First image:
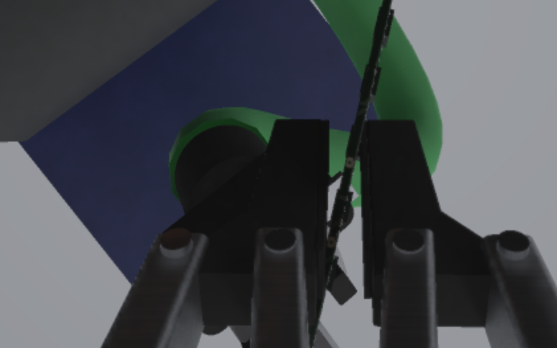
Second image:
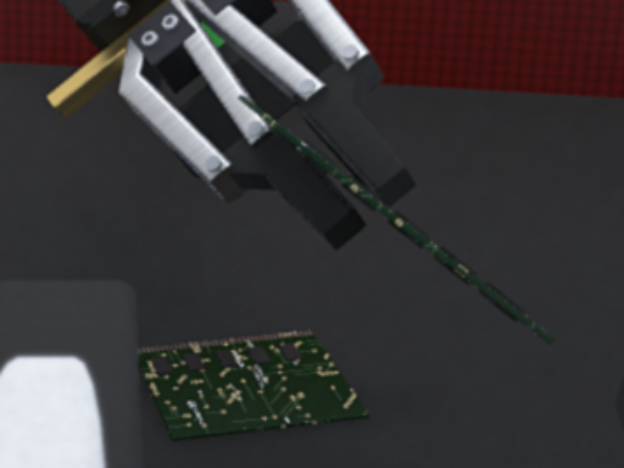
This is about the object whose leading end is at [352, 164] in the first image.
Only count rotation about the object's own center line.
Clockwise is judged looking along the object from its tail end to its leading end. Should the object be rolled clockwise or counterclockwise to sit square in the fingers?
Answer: counterclockwise
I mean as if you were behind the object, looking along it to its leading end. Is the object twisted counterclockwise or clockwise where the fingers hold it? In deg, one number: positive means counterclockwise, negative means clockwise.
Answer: -13
